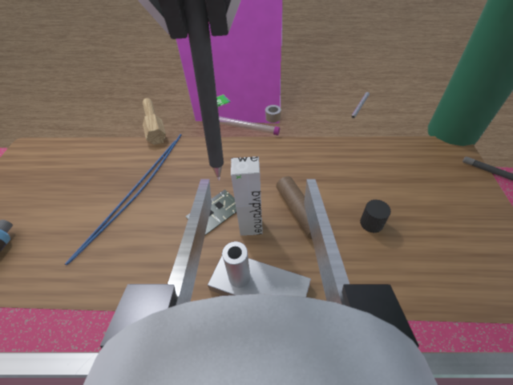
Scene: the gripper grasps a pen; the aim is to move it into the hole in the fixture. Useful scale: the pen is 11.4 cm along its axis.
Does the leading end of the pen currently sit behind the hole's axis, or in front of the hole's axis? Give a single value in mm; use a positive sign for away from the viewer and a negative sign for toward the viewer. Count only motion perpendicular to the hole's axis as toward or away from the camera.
+0.5
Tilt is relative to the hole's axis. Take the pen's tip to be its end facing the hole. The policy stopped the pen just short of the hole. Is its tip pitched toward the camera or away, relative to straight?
Its tip is pitched away from the camera.
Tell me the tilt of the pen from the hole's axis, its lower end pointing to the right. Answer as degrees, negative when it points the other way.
-2
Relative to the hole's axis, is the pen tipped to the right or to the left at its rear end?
Right
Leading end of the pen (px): [218, 179]
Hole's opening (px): [234, 252]
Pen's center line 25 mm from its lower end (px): [214, 147]
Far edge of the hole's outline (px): [233, 246]
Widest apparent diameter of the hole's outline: 15 px
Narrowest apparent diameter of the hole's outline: 13 px
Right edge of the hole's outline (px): [242, 250]
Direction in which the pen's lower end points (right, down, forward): [-0.01, 0.62, 0.78]
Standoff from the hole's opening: 85.0 mm
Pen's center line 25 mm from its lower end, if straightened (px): [212, 146]
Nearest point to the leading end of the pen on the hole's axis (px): [220, 180]
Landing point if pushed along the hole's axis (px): [233, 252]
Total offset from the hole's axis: 1.0 mm
